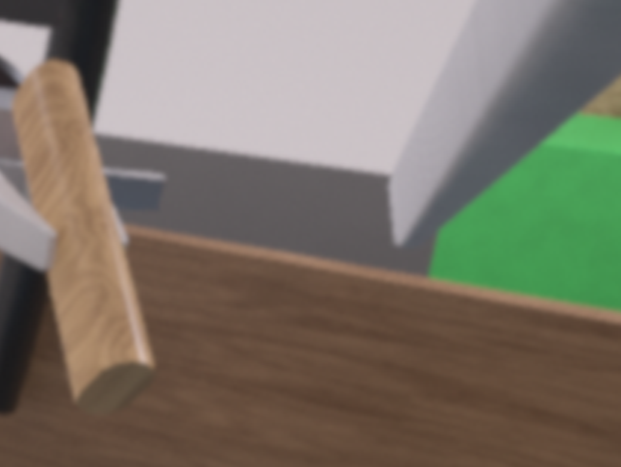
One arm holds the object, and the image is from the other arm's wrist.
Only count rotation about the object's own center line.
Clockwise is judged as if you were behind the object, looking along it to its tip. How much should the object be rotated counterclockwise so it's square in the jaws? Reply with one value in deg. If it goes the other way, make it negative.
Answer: -14
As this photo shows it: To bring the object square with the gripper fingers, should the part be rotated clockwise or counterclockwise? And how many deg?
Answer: 14° counterclockwise
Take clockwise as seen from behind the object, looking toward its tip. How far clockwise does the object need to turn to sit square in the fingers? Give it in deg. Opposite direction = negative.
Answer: 14
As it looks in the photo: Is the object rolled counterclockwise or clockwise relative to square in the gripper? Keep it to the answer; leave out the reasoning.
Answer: Clockwise
